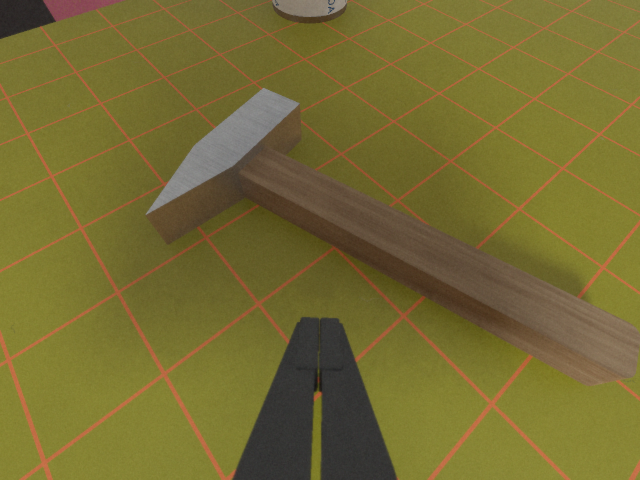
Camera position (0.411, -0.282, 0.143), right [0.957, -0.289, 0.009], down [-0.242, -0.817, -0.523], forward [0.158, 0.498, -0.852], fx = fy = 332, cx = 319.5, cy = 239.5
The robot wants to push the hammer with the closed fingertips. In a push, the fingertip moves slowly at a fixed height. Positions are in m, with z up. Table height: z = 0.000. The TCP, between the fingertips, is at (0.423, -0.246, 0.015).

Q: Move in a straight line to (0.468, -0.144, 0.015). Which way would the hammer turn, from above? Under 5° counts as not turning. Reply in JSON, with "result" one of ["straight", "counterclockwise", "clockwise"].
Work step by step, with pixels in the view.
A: The push goes from (319, 328) to (344, 133).
In the view, it goes mostly up.
The center of mass is at (255, 163). Projected to the push's height, it's at (254, 159).
The push's line passes right of the center of mass.
Pushing up, right of the center of mass, turns it counterclockwise.
Answer: {"result": "counterclockwise"}

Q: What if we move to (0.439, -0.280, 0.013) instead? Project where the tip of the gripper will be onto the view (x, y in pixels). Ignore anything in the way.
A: (390, 410)

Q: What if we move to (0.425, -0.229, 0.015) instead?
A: (311, 289)
